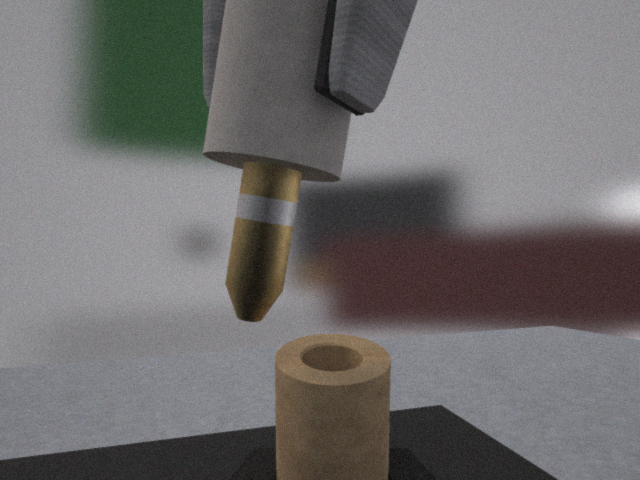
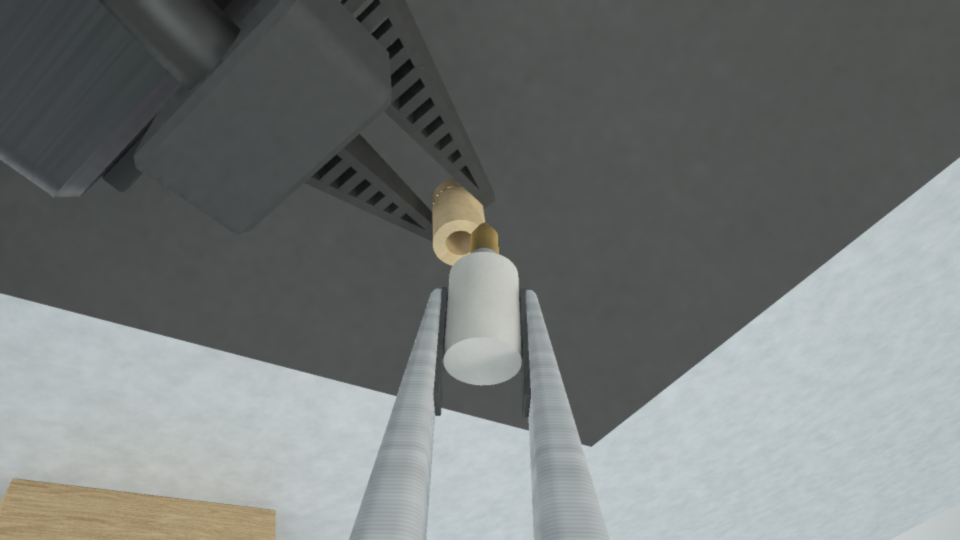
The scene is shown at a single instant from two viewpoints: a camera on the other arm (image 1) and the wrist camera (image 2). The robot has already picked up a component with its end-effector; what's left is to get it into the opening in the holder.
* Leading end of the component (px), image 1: x=249, y=317
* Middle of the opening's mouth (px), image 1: x=332, y=355
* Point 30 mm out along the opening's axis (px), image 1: x=333, y=102
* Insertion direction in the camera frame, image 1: [0.00, 0.99, 0.12]
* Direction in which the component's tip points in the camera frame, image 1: [-0.16, 0.99, 0.04]
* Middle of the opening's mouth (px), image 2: x=460, y=243
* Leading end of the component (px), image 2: x=484, y=227
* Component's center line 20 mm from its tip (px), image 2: x=483, y=286
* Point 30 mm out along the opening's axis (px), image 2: x=466, y=318
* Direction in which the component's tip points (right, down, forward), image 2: [0.01, -0.70, 0.72]
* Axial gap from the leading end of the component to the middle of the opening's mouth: 5.7 mm
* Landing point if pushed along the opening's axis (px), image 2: x=482, y=215
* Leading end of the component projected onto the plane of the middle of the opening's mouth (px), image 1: x=250, y=365
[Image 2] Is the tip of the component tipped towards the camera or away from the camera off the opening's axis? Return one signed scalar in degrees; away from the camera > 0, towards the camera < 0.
-9
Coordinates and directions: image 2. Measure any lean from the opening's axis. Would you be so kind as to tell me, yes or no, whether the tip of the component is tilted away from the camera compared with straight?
No
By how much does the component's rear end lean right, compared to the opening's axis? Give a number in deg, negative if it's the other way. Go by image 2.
-5
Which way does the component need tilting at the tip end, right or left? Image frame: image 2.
Left
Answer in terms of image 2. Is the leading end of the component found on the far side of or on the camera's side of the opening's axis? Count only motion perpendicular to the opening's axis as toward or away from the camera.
Camera's side
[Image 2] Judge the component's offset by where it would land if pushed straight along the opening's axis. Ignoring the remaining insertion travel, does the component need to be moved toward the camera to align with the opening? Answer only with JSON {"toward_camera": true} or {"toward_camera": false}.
{"toward_camera": false}
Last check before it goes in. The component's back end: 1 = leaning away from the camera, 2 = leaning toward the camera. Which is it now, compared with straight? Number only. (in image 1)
1
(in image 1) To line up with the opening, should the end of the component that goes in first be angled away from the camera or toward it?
away
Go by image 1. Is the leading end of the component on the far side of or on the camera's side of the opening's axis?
Camera's side
